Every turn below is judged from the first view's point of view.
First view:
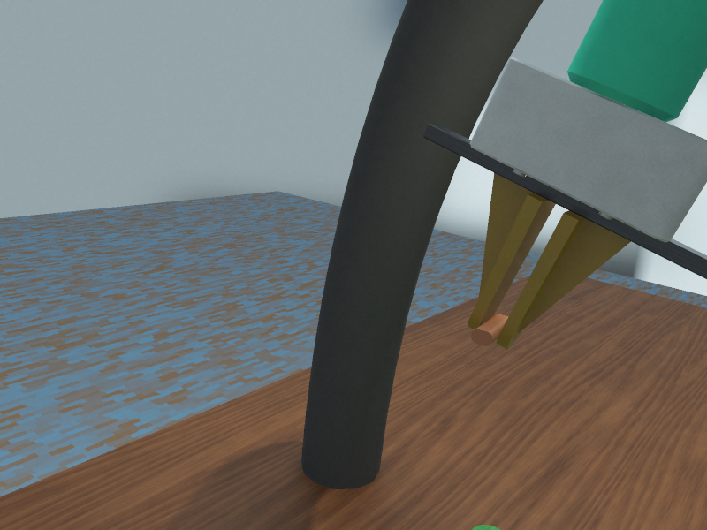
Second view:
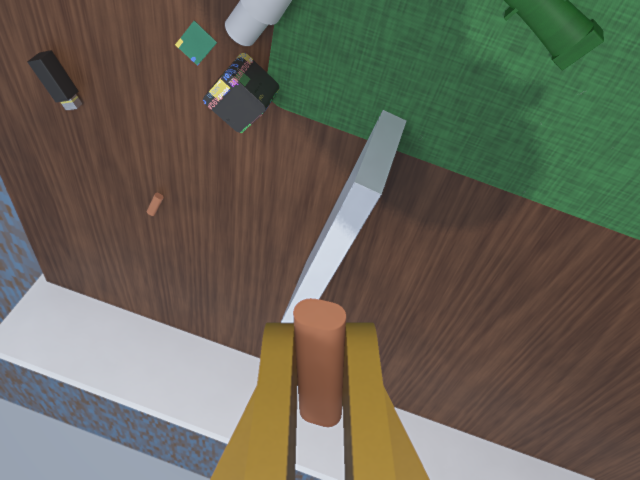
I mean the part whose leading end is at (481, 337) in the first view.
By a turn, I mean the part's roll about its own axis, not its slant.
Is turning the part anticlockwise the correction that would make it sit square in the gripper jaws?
No
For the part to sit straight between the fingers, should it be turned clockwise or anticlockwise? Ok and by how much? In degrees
Clockwise, 17°
